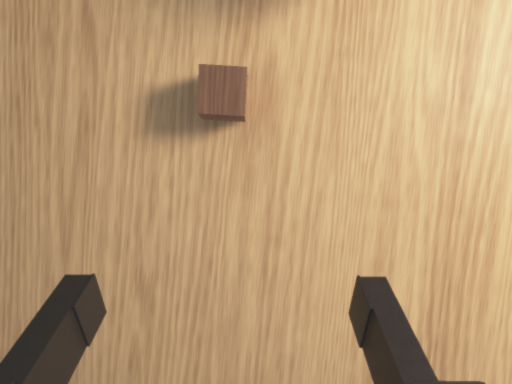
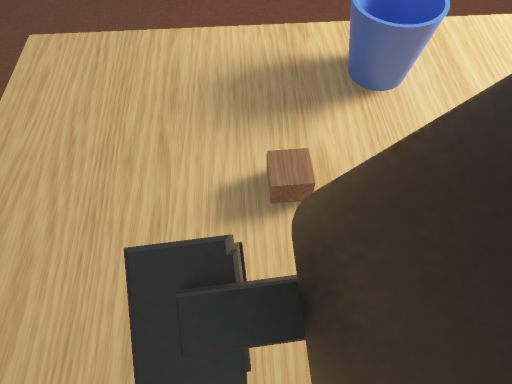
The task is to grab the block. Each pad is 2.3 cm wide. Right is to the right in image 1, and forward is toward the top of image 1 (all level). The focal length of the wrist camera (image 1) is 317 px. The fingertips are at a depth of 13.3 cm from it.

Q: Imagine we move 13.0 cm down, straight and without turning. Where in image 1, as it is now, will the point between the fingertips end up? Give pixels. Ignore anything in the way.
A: [239, 232]

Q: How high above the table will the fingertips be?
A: -2.1 cm

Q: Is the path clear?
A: No.

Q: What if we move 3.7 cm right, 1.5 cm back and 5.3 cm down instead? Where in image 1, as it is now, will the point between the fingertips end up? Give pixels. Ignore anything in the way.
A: [296, 283]

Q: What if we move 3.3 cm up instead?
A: [219, 334]

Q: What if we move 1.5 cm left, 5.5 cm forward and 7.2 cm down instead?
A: [211, 165]

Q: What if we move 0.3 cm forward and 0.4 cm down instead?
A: [228, 284]
